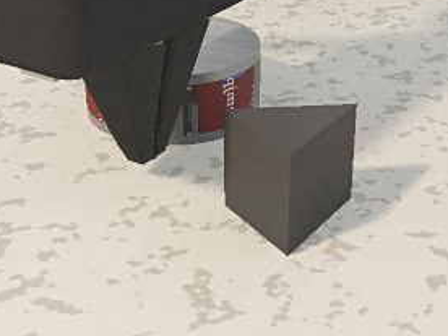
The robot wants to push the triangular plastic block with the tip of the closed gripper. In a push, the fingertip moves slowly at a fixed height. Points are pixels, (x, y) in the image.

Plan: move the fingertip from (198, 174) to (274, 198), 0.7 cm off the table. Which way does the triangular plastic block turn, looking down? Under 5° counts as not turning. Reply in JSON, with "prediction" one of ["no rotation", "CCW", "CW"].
{"prediction": "CCW"}
